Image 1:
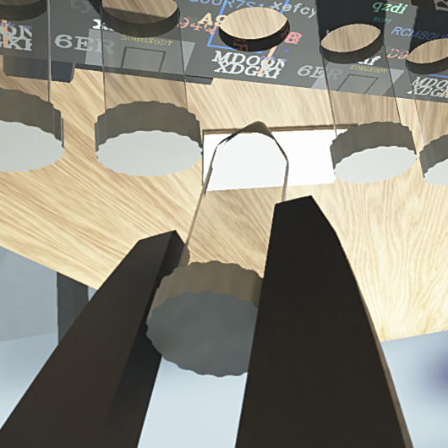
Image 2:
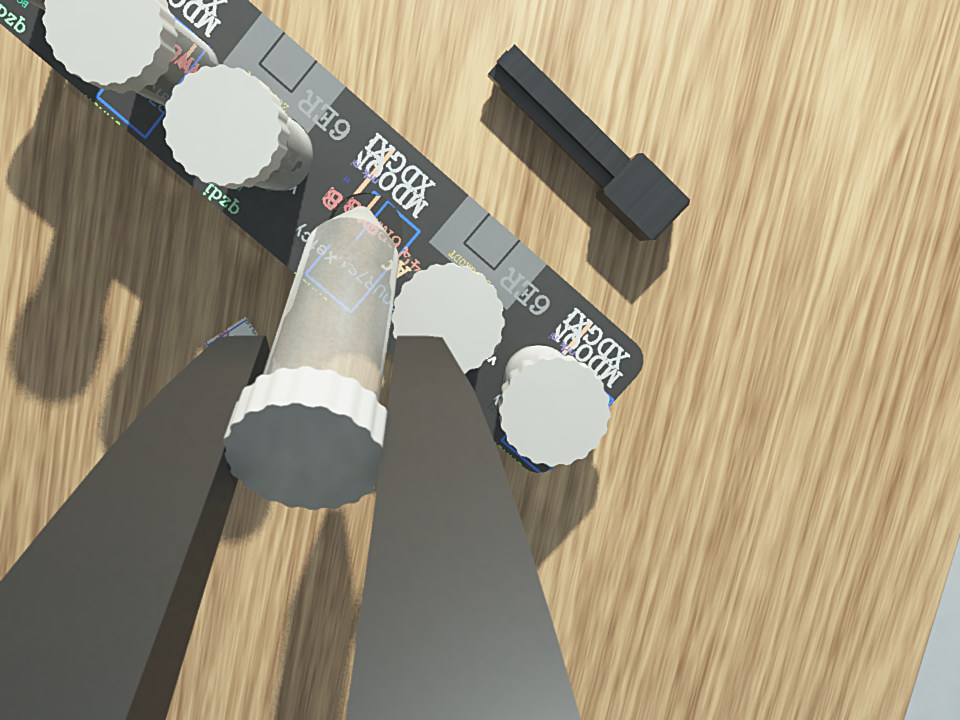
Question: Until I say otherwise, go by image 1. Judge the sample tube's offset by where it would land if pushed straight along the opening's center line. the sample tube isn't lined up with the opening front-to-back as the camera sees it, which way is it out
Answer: back, away from the camera
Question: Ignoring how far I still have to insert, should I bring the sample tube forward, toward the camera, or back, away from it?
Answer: I should bring it forward.
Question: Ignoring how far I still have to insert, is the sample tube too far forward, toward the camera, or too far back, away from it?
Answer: It's too far back.
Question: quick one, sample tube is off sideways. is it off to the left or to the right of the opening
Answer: to the left
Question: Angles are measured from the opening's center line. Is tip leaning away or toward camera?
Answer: away
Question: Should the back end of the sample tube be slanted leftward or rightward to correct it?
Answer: It should be slanted rightward.
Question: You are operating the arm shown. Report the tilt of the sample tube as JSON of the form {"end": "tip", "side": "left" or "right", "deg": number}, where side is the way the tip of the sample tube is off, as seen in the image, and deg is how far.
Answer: {"end": "tip", "side": "right", "deg": 10.1}
